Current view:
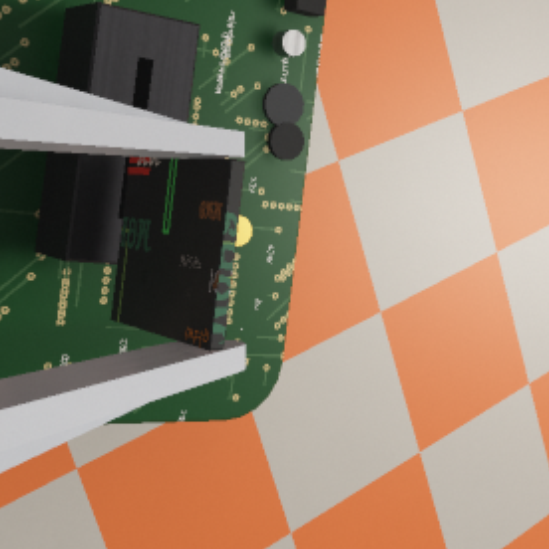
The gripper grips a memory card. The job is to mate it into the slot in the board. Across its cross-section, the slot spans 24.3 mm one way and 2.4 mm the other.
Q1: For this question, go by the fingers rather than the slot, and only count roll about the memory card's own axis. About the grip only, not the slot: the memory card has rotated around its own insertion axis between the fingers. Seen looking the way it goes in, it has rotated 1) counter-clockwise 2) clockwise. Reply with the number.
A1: 2

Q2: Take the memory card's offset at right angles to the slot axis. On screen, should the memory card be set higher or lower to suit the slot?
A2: higher

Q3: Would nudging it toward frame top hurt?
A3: No

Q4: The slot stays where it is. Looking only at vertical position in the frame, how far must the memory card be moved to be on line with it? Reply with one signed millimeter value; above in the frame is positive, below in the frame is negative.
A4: +14.8 mm
